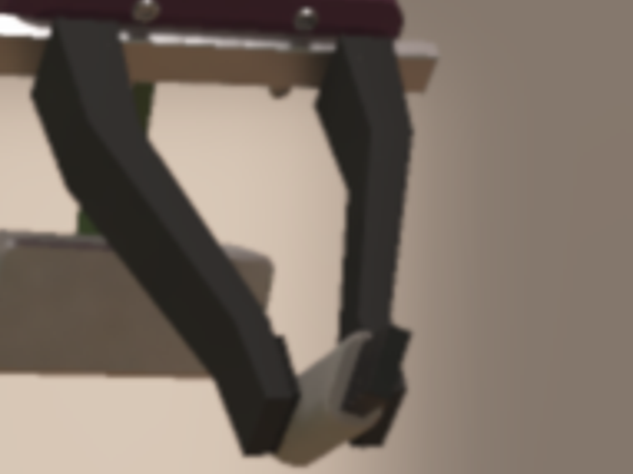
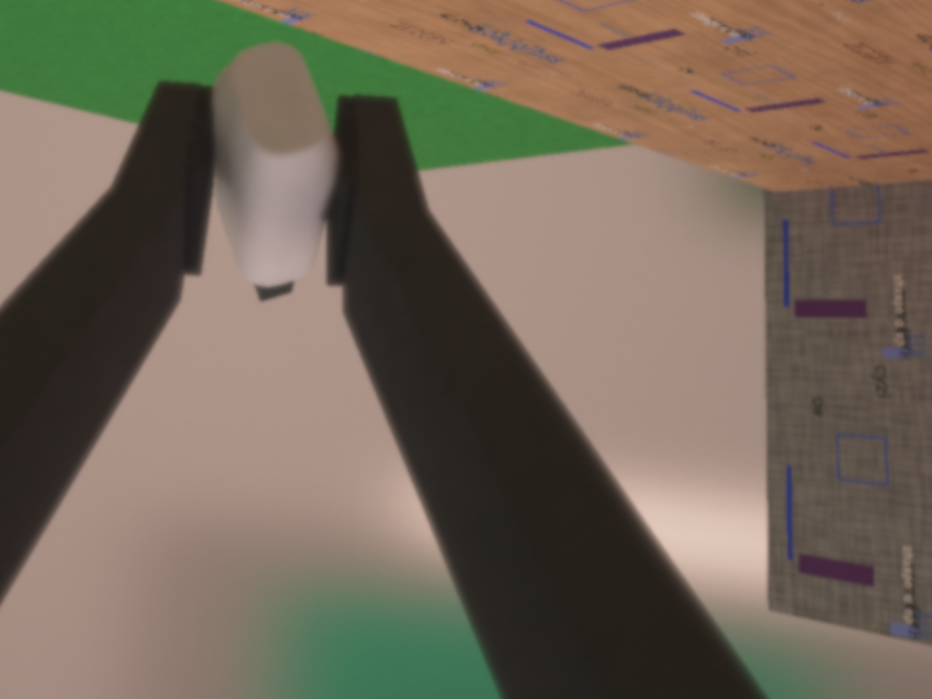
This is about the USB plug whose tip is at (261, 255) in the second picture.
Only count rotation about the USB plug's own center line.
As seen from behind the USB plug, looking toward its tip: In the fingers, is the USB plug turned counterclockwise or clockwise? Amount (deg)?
Counterclockwise, 22.5°
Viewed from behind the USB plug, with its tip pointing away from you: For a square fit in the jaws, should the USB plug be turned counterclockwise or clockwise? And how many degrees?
Clockwise, 22.5°
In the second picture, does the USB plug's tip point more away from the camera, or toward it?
Away
